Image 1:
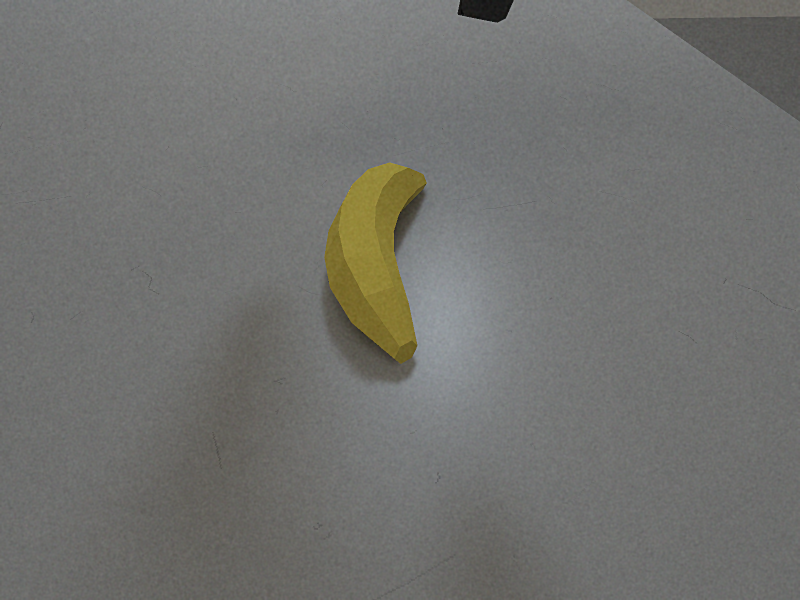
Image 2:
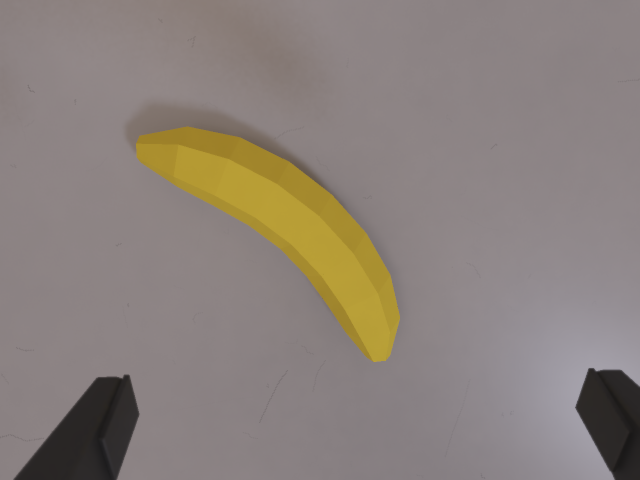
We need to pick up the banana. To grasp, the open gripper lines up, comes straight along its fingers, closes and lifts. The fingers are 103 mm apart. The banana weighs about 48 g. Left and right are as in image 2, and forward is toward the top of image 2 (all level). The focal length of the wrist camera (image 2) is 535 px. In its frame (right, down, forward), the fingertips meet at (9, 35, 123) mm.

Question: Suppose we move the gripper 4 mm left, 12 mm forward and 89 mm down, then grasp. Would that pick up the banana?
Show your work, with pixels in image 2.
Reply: Open fingertips: (194, 239) and (462, 236)
Their height above the table: 7 mm
Way in: clear.
The fingers overlap it by 20 mm from their tips.
Width at the pads: 45 mm
Once gripped, the pads press on it about 5° from head-on.
Weight: about 48 g
Center of mass: (296, 231)
The pads can hold that.
Answer: Yes.
